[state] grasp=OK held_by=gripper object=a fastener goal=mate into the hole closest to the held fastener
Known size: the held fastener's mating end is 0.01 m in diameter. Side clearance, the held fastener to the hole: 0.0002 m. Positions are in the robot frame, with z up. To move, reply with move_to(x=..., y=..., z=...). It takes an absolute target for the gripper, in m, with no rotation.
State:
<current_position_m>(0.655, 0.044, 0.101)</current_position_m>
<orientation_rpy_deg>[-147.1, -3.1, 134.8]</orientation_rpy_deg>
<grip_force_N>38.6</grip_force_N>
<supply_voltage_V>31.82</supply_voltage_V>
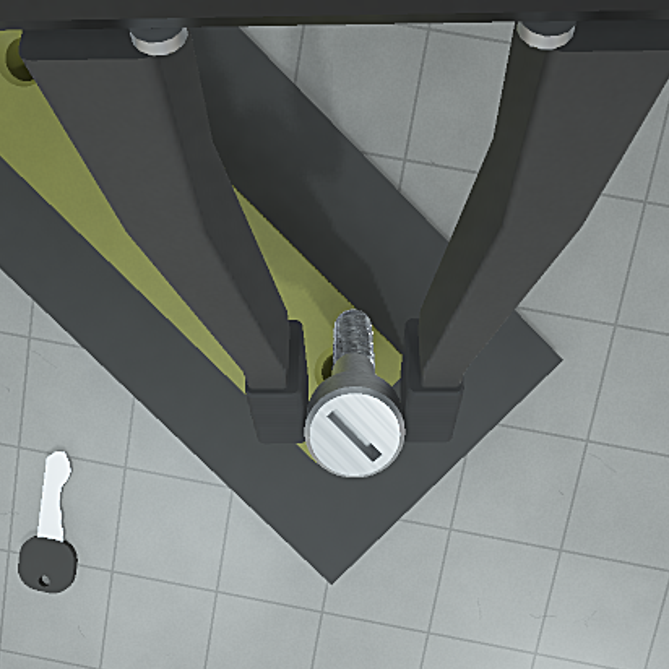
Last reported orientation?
[-147.1, -3.1, 134.8]
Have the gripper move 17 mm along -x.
move_to(x=0.638, y=0.044, z=0.101)
